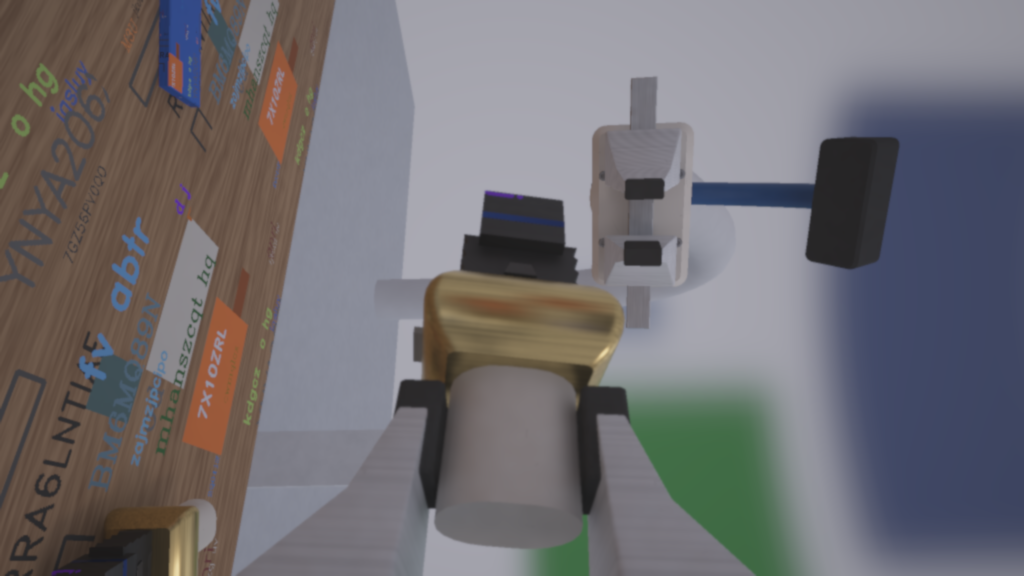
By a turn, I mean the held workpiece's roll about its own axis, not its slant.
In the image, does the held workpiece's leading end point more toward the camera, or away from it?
Away
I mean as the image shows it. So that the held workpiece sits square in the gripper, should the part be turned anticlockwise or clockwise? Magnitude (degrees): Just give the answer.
7° anticlockwise
